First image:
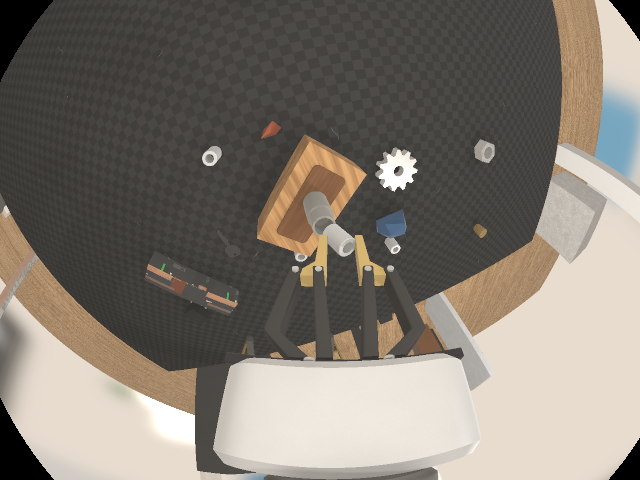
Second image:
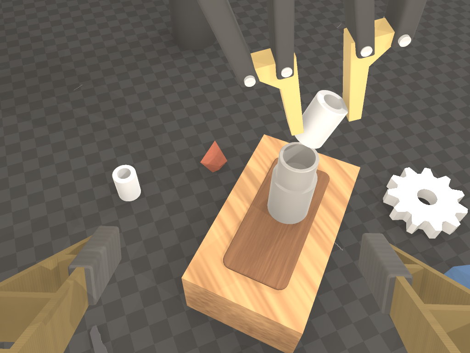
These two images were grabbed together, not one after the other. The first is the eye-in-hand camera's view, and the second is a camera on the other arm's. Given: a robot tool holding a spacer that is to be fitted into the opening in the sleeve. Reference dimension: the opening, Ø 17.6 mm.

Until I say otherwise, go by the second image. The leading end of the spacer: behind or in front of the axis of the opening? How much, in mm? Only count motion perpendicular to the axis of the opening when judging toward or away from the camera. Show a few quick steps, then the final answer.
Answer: The second image: leading end at (308, 136), opening at (299, 156)
The first image: leading end at (331, 232), opening at (324, 226)
Let g be the gap along the axis, d the offset away from the second image's camera, and s the offset to the right in the second image
s ≈ 2.1 mm
In the second image it looks 11.1 mm out along the axis: 0.67 g + 0.75 d - 0.01 s = 11.1
In the first image it looks 6.8 mm out along the axis: 0.57 g - 0.63 d + 0.53 s = 6.8
Solving: g = 13.3 mm, d = 3.0 mm
So: behind, 3.0 mm

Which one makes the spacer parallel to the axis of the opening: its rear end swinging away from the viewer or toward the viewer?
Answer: toward

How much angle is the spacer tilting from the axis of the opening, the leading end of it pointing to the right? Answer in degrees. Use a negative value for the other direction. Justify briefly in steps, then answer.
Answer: Leading end at (308, 136)
20 mm back along its center line: (329, 107)
If it were straight, that would be at (315, 106)
The difference has a component of 13.6 px to the right
At about 2.15 px/mm, that's 13.6 / 2.15 = 6.3 mm
Its rear end leans asin(6.3 / 20) = 18° that way, so its leading end points to the left
So: -18
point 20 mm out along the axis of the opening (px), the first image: (329, 239)
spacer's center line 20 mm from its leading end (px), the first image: (345, 245)
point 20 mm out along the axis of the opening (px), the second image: (305, 129)
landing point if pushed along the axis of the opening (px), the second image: (304, 153)
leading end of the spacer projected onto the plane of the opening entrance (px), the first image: (327, 224)
